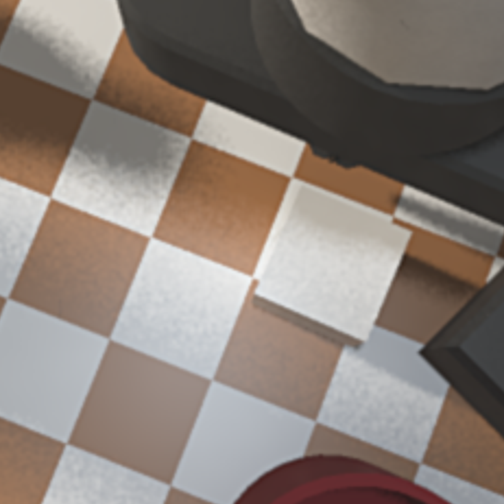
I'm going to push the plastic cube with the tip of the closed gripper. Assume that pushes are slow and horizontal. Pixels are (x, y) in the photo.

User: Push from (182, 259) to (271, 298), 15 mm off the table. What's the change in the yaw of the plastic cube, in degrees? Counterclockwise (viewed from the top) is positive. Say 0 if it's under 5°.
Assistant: 24

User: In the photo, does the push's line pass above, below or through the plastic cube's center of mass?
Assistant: Below it

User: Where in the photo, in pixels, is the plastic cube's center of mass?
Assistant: (327, 269)

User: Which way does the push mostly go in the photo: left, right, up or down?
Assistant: right
